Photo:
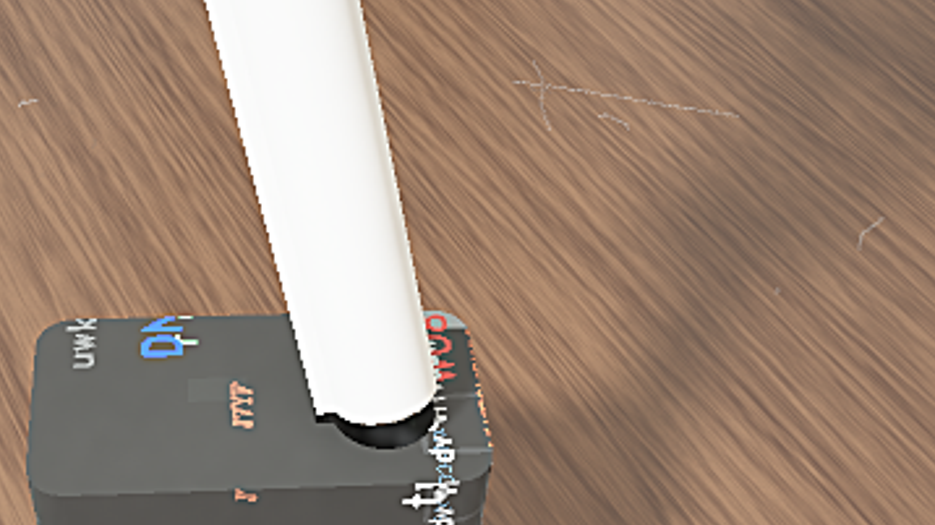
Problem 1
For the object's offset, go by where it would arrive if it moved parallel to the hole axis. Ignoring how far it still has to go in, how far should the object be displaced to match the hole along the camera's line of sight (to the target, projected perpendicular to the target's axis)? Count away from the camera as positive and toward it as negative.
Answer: +1 mm

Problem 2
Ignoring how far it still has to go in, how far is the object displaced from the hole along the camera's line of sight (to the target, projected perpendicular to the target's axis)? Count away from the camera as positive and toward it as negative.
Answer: -1 mm

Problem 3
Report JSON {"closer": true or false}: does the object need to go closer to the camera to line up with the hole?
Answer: {"closer": false}

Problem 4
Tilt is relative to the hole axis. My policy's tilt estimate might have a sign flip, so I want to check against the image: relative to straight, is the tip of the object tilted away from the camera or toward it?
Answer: The tip is tilted toward the camera.

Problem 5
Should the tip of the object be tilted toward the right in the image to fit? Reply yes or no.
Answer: no
